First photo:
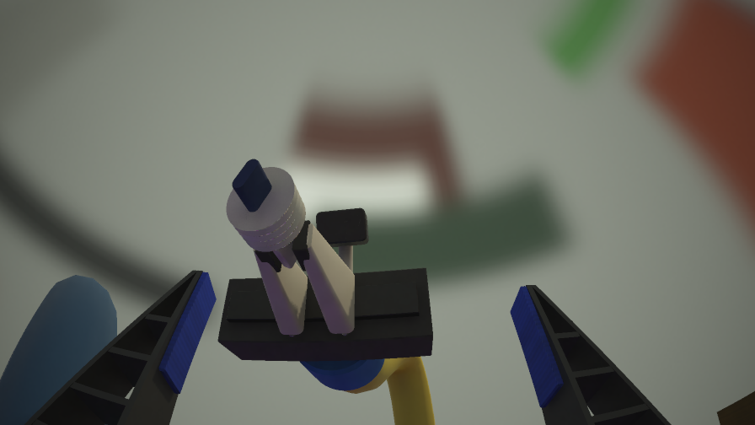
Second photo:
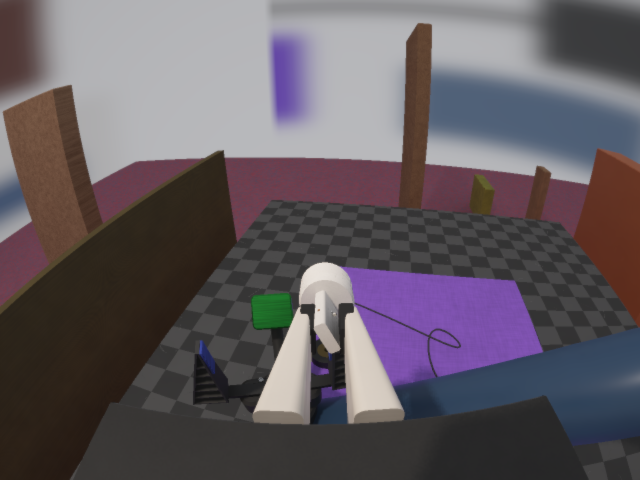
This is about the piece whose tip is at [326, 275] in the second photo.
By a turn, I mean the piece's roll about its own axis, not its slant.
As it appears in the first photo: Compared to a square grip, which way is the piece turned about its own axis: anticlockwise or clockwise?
clockwise
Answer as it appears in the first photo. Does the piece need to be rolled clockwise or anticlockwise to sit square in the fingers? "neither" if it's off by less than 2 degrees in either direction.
anticlockwise
